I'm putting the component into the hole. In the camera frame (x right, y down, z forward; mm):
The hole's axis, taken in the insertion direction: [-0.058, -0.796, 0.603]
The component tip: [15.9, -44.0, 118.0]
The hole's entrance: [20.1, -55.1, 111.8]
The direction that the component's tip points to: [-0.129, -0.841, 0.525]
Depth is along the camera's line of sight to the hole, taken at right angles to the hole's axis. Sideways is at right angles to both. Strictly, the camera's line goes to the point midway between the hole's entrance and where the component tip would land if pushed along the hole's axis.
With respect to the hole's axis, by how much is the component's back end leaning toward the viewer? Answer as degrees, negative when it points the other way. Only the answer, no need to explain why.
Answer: -6.3
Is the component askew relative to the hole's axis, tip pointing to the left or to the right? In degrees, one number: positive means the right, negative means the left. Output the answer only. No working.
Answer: -2.0
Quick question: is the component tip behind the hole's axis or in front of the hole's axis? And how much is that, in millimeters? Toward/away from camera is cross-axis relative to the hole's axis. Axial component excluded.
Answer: 9.2 mm behind
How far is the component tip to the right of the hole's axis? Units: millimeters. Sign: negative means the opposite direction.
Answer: -8.5
